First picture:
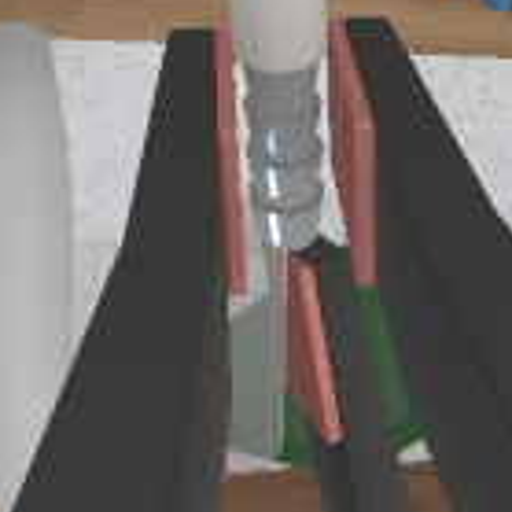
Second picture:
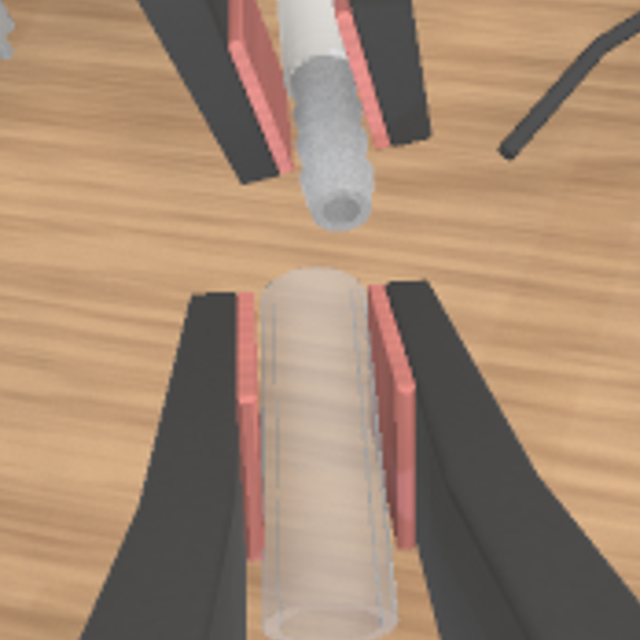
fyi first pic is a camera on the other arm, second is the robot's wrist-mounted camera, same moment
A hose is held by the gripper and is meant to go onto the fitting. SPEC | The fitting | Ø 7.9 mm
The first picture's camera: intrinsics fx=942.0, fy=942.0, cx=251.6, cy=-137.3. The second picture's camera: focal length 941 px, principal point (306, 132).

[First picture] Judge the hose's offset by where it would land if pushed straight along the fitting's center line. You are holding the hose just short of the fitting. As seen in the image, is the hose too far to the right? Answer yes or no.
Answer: No
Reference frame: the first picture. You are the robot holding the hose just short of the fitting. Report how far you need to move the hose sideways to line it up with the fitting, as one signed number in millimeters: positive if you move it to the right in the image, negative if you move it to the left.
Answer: +5.2 mm
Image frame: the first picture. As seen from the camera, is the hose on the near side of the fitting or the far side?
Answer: far
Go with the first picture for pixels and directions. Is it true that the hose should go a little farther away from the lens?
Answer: No
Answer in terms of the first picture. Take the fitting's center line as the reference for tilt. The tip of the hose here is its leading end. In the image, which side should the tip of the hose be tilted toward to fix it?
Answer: Left
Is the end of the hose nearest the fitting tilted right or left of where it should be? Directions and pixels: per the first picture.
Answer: right
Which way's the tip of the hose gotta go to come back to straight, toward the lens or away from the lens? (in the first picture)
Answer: Away
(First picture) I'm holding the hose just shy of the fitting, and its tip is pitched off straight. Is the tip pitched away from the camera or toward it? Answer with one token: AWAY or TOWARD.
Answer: TOWARD
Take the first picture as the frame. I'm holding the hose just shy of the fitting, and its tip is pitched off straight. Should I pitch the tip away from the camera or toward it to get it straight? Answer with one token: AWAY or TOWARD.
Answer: AWAY
